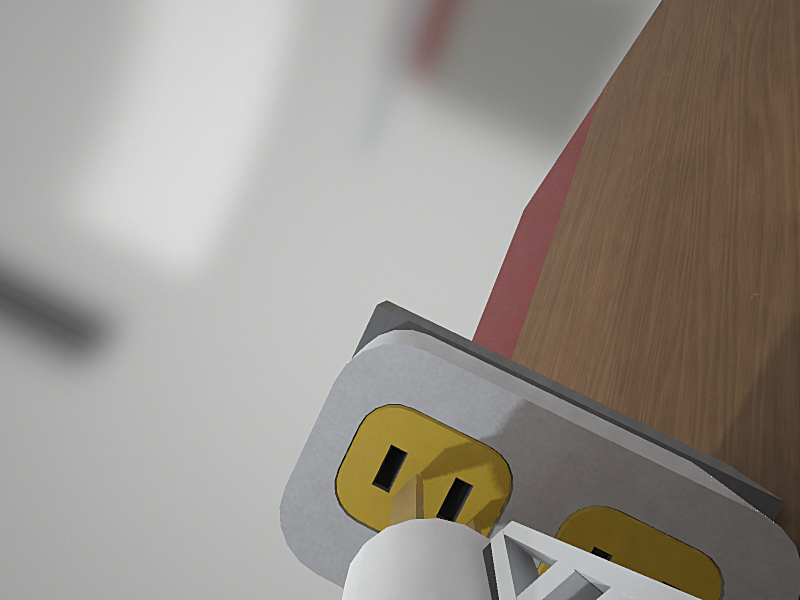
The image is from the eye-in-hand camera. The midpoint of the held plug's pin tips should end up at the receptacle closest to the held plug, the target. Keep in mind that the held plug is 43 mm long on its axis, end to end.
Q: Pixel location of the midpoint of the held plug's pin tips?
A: [435, 509]

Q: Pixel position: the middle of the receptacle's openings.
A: [422, 485]

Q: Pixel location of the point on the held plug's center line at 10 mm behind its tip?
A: [438, 556]

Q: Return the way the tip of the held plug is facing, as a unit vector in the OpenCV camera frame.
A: [0.04, -0.19, 0.98]

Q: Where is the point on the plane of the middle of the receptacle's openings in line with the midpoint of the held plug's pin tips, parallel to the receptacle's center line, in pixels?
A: [435, 498]

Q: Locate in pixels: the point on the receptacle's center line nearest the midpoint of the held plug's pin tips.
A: [421, 495]

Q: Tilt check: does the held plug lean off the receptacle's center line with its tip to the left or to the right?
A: Left

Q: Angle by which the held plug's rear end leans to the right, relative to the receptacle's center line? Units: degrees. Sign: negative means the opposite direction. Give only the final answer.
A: +3

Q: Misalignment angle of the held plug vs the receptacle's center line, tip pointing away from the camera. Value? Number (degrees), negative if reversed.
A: -7

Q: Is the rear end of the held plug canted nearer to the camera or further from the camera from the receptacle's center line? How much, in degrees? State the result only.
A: 7° further

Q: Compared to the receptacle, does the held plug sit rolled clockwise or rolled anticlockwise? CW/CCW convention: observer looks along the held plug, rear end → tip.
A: Clockwise

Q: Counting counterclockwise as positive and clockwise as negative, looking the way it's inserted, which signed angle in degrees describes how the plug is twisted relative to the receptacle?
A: -16°

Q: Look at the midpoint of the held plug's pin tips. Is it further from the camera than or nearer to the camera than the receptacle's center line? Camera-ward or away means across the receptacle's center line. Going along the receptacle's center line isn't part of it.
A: Further

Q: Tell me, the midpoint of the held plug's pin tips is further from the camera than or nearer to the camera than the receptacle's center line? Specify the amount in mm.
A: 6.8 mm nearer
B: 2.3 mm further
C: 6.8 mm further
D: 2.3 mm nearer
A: B
